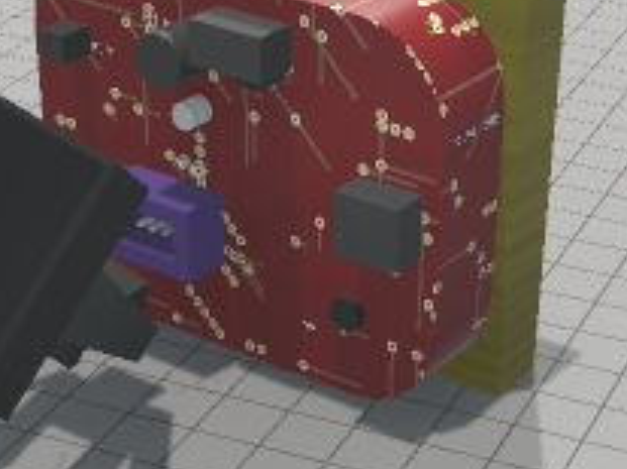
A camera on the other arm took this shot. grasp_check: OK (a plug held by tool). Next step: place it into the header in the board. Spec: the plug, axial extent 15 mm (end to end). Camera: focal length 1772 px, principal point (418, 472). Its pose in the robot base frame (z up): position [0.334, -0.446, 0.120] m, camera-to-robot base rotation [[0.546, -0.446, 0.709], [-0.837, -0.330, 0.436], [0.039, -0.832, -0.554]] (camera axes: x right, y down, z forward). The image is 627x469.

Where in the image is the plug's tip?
(121, 277)

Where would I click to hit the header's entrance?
(144, 232)

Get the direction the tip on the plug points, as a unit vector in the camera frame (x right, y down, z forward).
[0.55, -0.51, 0.66]

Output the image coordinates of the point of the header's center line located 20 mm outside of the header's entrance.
(33, 292)

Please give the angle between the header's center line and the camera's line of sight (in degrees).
47.8°

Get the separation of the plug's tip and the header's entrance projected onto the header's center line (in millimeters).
5.0 mm

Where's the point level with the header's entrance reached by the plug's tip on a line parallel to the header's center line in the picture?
(147, 263)

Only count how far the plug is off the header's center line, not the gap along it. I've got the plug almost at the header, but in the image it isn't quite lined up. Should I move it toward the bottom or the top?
top

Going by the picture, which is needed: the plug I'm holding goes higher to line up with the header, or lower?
higher

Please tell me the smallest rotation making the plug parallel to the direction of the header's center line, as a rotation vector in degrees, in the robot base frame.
[0, 5, 0]

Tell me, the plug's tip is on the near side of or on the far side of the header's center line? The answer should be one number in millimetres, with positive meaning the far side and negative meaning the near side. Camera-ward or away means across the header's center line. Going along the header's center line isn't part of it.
2.3

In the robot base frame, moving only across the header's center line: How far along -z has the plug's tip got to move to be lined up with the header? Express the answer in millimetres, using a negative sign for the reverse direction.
-4.2

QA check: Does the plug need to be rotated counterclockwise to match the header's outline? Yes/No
Yes

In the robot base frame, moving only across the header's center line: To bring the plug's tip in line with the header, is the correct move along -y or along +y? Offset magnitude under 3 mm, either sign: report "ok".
ok

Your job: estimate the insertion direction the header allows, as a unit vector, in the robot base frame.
[1.00, 0.00, 0.00]

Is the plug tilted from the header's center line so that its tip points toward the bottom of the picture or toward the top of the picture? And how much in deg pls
Up, 3.7°

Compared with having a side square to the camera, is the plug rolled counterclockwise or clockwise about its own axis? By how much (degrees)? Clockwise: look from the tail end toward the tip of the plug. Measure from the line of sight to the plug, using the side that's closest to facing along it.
Counterclockwise, 35.8°
